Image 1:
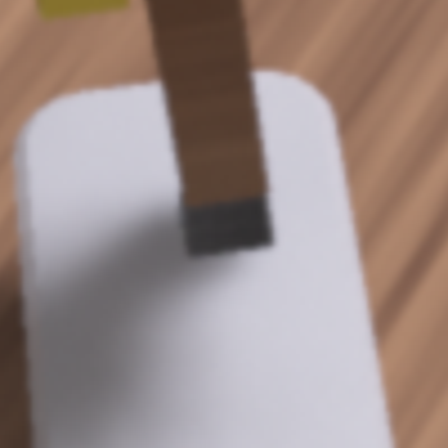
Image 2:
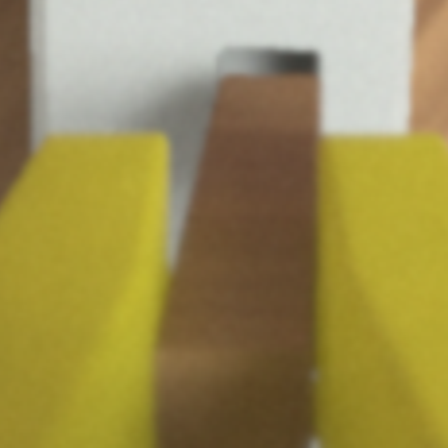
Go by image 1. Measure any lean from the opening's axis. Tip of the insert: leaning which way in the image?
Right
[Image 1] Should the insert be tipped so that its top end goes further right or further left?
right
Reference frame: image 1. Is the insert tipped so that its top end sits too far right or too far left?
left
